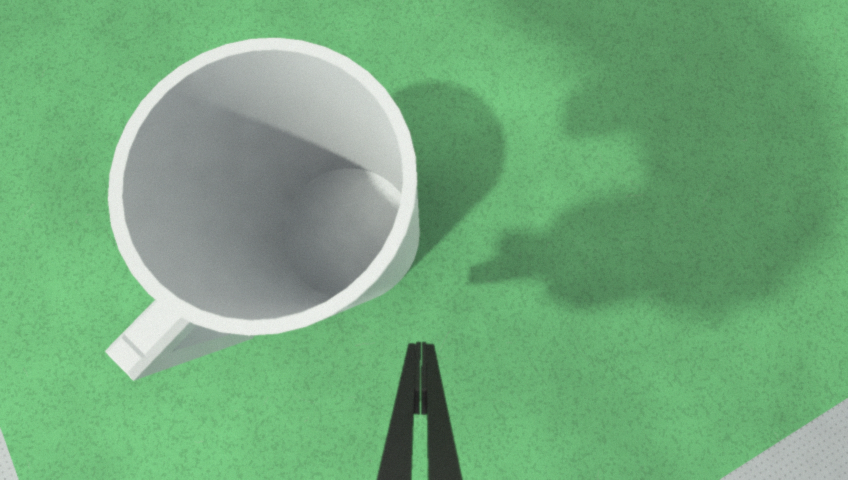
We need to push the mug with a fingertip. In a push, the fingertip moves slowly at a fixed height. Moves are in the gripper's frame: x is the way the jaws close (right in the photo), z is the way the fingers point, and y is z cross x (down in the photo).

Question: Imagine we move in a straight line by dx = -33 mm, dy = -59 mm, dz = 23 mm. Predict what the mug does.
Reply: It slides, and turns counterclockwise by about 35° (seen from above).

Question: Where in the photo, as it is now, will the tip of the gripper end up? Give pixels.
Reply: (336, 178)

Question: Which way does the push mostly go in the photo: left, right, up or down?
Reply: up

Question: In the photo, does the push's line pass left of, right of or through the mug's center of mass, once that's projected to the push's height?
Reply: Right of it

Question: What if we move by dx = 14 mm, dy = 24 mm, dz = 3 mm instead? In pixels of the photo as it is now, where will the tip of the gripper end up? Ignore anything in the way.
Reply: (455, 404)

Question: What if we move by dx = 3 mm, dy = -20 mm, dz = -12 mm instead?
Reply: (432, 316)

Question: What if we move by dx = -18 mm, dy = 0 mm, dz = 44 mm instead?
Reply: (385, 298)

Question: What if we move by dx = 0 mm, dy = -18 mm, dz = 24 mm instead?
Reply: (421, 280)
